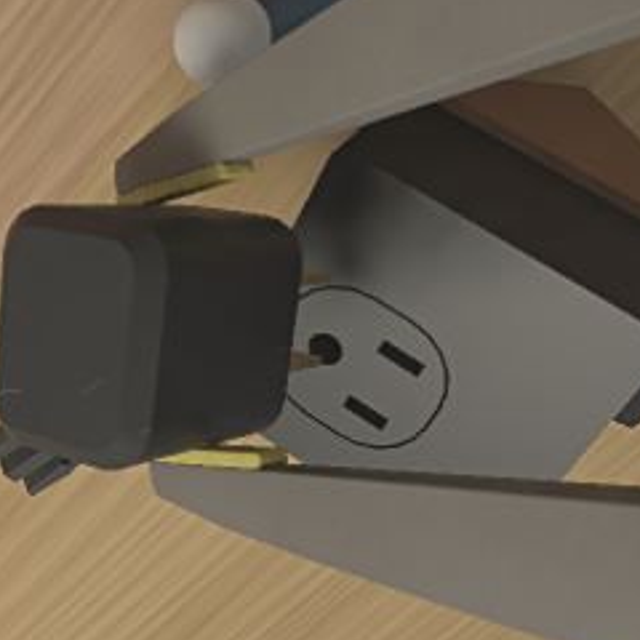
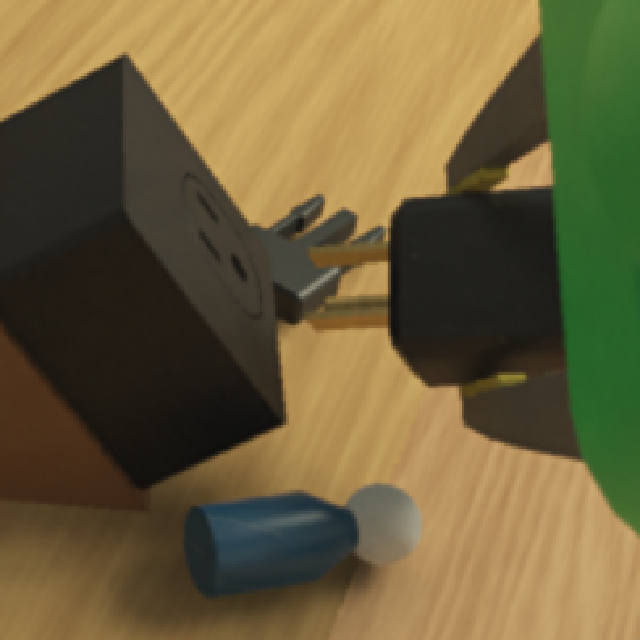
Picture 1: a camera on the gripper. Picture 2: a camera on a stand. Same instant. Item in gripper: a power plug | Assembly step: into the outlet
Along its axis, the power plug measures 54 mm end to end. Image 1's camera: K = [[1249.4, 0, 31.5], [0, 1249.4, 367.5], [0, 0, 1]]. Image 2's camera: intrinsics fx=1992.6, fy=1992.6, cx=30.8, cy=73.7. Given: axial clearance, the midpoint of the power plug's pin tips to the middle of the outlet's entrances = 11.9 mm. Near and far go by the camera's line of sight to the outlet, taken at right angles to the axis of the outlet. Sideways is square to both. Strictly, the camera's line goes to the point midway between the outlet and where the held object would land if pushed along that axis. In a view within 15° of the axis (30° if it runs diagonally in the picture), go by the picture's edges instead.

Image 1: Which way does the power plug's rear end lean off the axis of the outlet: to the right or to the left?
Left

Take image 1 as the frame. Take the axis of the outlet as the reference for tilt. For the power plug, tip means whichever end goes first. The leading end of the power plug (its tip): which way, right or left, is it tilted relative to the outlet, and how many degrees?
Right, 17°

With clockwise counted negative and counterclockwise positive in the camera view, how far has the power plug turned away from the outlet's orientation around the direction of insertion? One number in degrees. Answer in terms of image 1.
+27°

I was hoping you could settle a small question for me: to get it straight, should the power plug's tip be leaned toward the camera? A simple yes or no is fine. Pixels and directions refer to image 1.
Yes

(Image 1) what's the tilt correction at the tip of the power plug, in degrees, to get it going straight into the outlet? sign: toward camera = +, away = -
+13°

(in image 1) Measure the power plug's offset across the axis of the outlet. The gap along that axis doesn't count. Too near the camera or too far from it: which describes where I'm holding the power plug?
Too near the camera.

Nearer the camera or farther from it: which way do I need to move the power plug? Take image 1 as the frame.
Farther from it.
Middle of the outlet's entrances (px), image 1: (355, 368)
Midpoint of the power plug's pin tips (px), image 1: (279, 310)
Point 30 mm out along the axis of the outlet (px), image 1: (281, 460)
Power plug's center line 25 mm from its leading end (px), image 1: (191, 321)
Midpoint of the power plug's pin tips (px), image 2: (318, 299)
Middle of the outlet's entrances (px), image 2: (222, 245)
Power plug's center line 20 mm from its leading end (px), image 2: (424, 292)
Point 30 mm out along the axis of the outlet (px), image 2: (363, 175)
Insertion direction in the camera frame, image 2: [-0.83, 0.46, 0.31]
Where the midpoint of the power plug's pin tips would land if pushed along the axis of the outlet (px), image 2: (262, 326)
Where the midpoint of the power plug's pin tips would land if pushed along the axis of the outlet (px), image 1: (309, 280)

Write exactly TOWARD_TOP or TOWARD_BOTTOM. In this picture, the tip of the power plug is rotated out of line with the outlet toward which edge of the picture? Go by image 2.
TOWARD_TOP
